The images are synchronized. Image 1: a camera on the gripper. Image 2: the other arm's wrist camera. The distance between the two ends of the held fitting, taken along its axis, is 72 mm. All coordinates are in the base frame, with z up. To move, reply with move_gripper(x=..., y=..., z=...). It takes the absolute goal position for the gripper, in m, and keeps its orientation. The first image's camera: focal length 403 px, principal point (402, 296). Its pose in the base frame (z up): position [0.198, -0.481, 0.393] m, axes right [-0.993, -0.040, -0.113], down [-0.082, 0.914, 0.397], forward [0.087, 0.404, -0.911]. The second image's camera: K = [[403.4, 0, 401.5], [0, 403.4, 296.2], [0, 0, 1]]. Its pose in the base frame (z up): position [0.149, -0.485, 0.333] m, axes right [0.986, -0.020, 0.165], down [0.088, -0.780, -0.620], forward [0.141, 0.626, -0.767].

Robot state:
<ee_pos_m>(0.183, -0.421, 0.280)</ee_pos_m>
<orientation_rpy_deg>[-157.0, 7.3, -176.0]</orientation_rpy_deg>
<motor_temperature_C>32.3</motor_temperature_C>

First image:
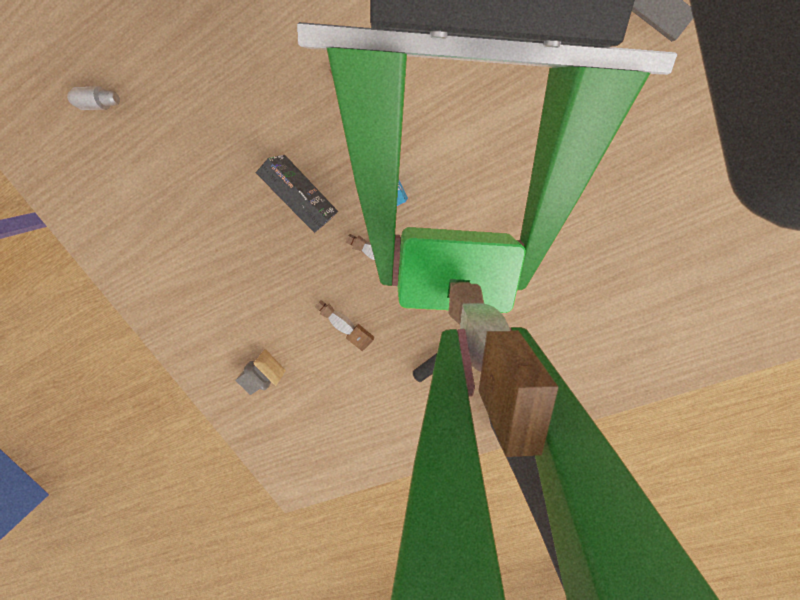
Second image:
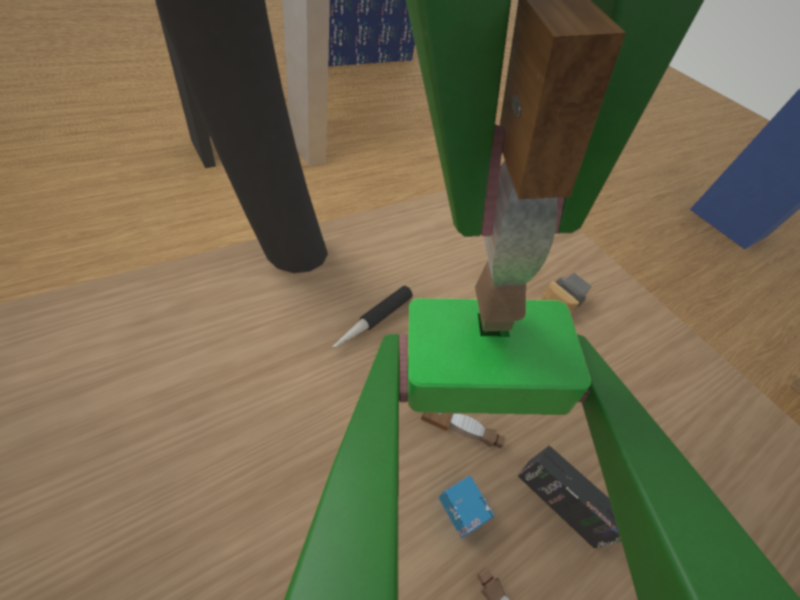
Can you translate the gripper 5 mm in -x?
move_gripper(x=0.178, y=-0.421, z=0.280)
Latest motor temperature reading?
32.3 C
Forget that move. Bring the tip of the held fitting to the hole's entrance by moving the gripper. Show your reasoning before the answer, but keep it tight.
Now at (0.183, -0.421, 0.280)
Move by (0.000, 0.000, -0.002)
x: 0.183 + 0.000 = 0.183
y: -0.421 + 0.000 = -0.421
z: 0.280 - 0.002 = 0.278
Answer: move_gripper(x=0.183, y=-0.421, z=0.278)
